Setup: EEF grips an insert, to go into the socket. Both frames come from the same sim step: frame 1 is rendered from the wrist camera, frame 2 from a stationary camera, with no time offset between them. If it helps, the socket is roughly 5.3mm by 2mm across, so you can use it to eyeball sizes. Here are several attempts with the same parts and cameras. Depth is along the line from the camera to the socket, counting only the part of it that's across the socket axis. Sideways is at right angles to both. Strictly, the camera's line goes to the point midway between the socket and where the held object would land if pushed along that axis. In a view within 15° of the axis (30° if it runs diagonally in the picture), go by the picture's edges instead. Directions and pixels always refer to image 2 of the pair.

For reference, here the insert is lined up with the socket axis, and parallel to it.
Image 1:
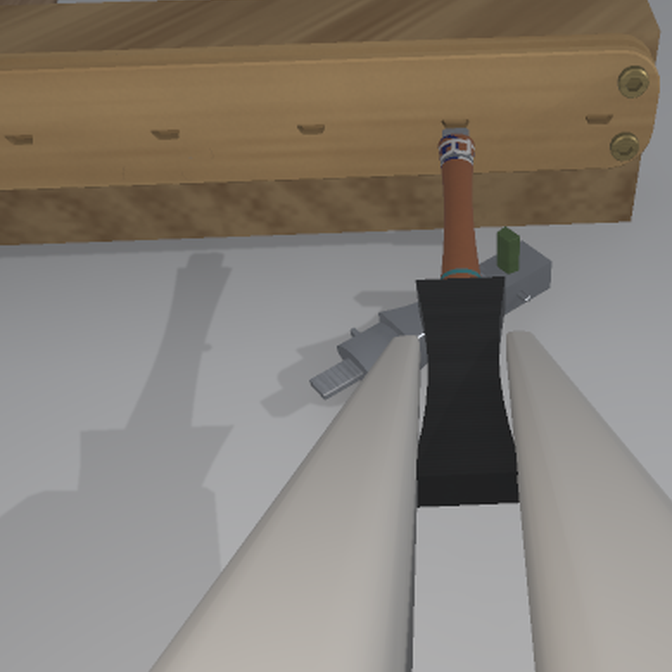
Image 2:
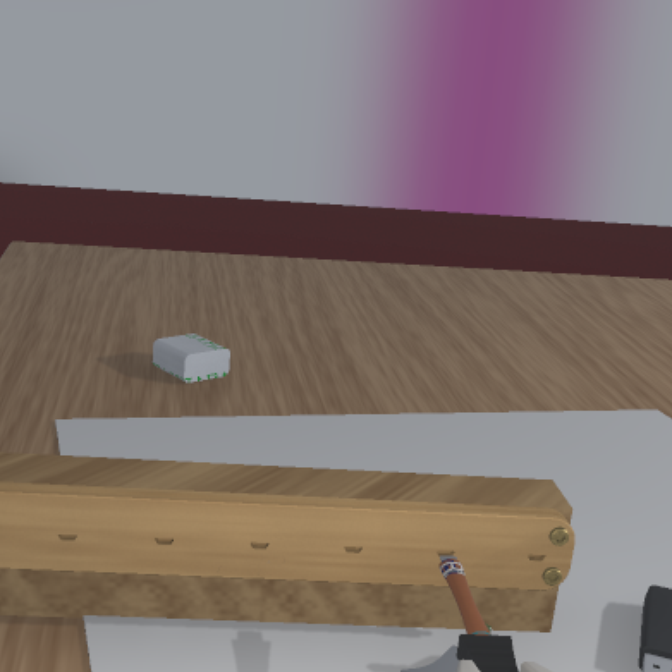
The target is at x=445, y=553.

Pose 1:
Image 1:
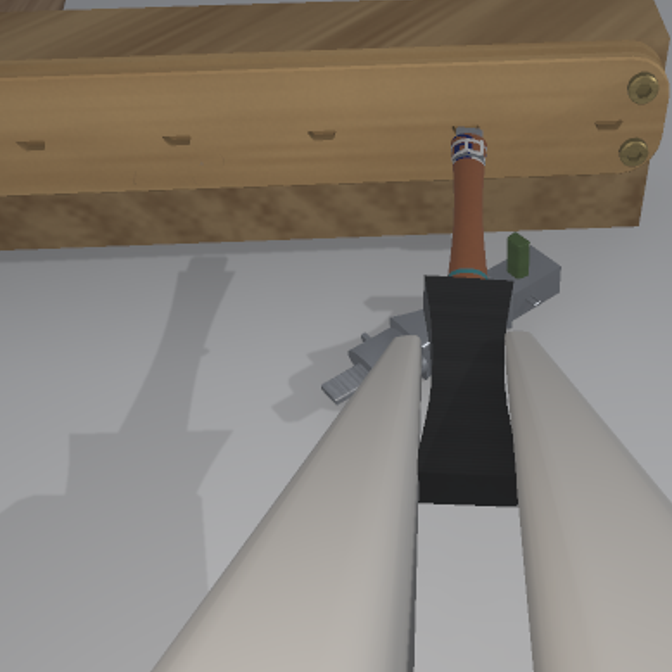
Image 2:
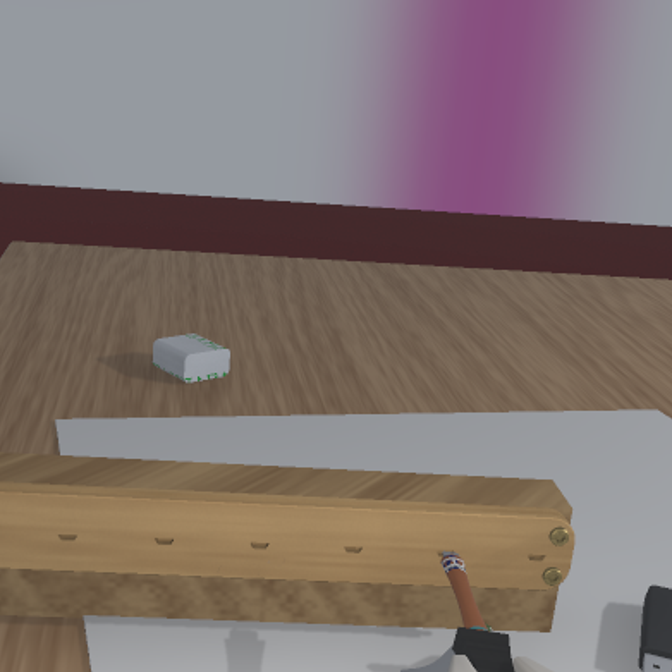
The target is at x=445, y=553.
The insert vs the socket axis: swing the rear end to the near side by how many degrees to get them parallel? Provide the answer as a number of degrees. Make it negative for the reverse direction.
-1
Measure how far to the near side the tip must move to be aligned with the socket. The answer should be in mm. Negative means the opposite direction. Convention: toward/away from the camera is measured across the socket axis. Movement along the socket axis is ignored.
-0.7
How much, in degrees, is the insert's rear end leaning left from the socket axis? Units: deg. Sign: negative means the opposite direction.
2
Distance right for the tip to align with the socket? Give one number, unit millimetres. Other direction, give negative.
-1.0
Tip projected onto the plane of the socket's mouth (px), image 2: x=448, y=550
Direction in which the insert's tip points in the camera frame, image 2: [-0.04, -0.31, 0.95]

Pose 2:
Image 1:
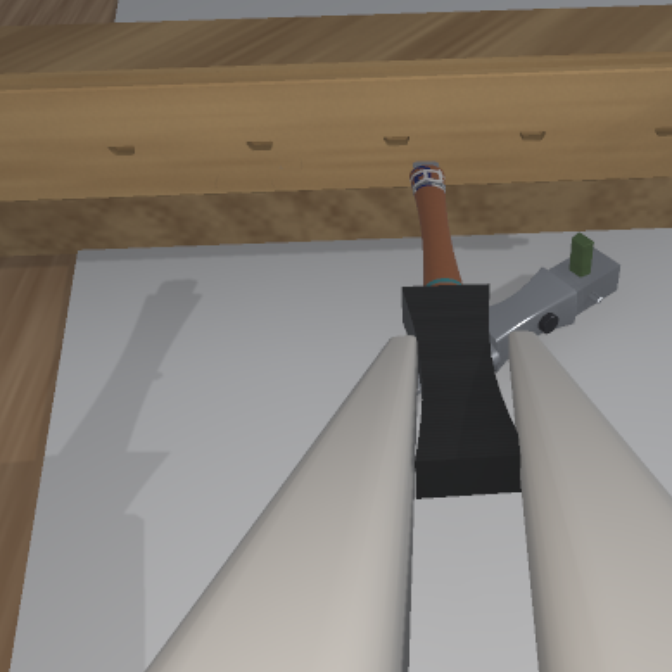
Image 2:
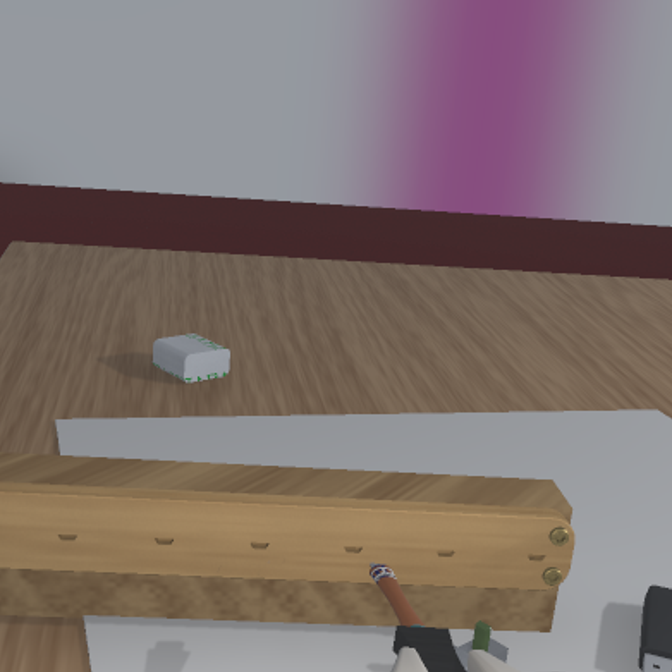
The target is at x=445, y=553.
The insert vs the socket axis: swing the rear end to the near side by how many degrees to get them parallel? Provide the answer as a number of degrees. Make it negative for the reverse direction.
-4
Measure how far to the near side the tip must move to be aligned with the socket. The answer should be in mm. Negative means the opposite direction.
-8.7
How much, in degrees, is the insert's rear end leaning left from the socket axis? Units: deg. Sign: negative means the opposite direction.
-7
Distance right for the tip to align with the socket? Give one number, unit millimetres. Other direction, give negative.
19.8
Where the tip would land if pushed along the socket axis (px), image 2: x=373, y=550
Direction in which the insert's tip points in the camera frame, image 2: [-0.16, -0.21, 0.96]

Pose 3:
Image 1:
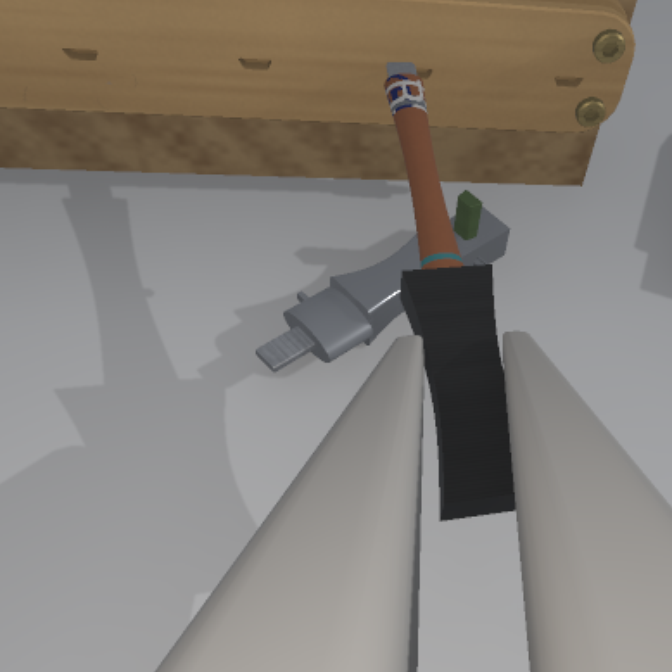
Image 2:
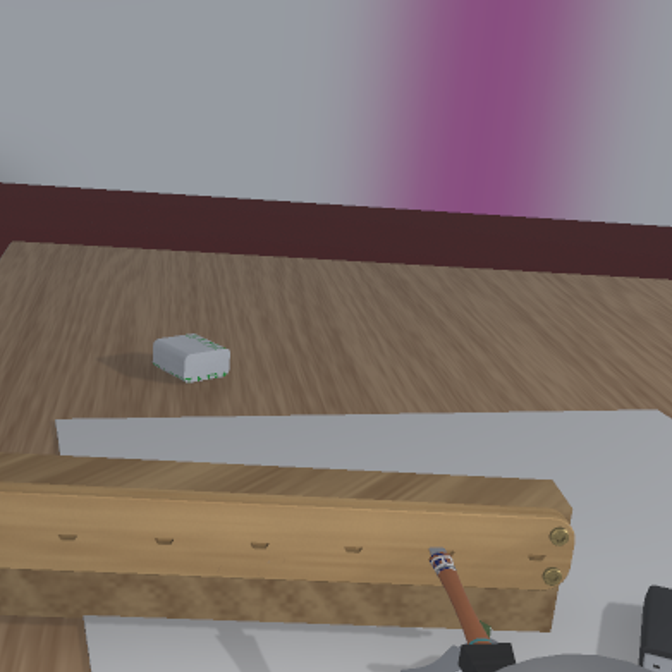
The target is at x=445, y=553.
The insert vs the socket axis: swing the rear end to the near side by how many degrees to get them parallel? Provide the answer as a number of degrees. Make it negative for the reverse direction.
9
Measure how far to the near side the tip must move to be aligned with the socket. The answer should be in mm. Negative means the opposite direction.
-2.8
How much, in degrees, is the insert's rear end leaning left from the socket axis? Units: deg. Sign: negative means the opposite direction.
-2
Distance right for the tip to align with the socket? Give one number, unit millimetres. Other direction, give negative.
2.1
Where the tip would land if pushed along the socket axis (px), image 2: x=435, y=548
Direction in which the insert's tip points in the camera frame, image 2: [-0.16, -0.43, 0.89]
